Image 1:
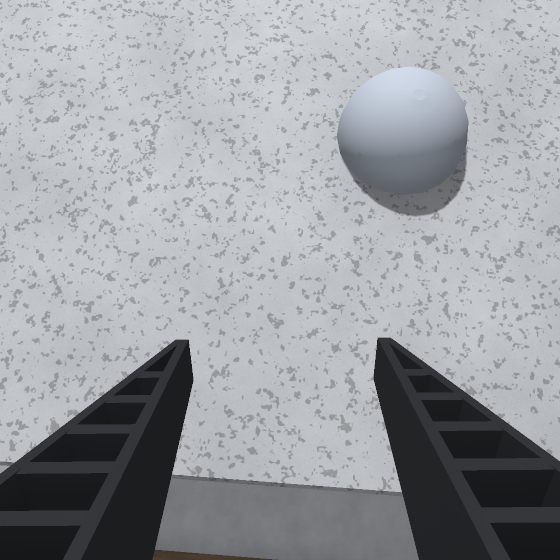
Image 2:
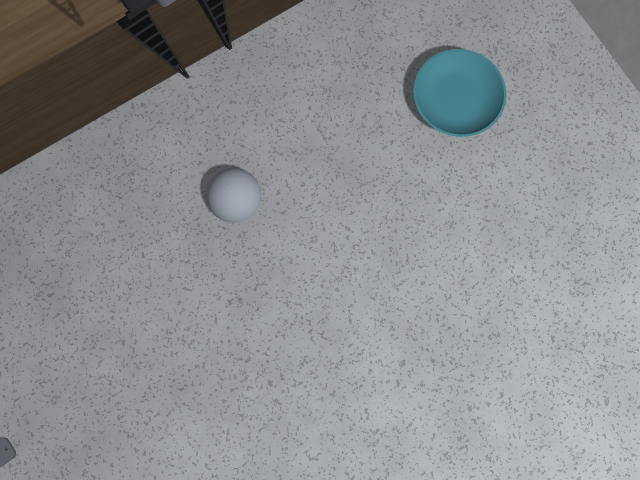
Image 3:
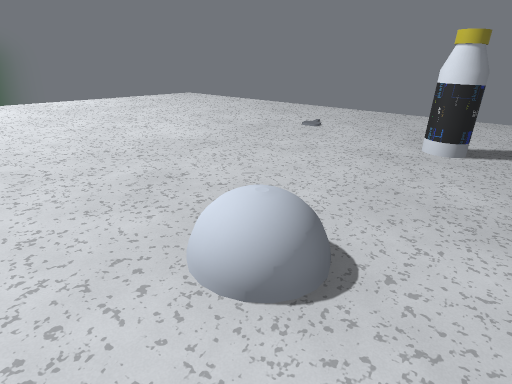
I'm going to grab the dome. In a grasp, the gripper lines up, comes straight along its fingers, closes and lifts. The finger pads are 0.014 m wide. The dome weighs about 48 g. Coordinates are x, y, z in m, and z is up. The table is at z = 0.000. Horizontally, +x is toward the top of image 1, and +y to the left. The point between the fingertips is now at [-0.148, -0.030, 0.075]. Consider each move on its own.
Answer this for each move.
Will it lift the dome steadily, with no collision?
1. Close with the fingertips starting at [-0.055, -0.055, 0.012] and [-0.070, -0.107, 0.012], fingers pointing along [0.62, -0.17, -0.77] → No
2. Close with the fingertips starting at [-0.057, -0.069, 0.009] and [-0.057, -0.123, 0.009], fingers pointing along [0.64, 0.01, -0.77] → No
